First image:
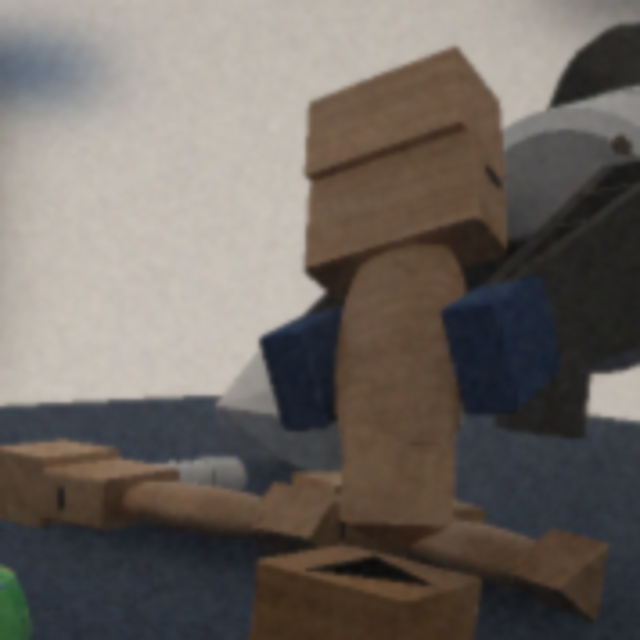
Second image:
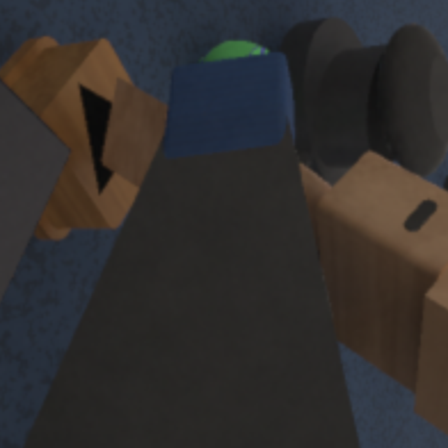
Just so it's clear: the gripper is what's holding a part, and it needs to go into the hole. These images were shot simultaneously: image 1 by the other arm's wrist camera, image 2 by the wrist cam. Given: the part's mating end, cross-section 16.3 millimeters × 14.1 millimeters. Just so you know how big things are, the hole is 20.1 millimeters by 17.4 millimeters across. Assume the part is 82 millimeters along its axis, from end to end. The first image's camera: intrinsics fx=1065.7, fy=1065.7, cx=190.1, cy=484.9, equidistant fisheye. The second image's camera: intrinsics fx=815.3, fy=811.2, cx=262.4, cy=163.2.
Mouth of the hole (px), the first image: (371, 570)
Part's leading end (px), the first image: (395, 534)
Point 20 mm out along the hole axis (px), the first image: (387, 436)
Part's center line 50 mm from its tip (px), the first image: (403, 245)
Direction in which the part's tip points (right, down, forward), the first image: [-0.11, 0.93, -0.34]
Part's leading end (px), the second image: (129, 116)
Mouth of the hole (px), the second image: (109, 133)
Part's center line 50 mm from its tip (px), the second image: (365, 260)
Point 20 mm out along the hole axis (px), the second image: (204, 126)
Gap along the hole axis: 6 mm
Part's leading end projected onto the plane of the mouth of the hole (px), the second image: (100, 118)
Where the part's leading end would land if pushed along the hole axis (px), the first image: (390, 575)
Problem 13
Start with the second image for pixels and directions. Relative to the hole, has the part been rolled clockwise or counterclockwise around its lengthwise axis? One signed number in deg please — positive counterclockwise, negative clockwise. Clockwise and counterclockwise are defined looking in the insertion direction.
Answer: 0
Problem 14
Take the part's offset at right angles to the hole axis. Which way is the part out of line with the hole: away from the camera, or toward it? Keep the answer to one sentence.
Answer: It is out of line toward the camera.
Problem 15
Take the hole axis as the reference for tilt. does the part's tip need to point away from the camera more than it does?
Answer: no
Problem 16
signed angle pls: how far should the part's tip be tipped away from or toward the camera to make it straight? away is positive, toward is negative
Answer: -7°
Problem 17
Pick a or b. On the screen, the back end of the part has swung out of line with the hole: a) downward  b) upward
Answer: a
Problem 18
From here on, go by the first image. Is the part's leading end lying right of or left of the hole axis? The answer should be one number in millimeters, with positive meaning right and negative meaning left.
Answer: 3
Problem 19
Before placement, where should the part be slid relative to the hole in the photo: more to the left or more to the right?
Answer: It should be slid more to the left.
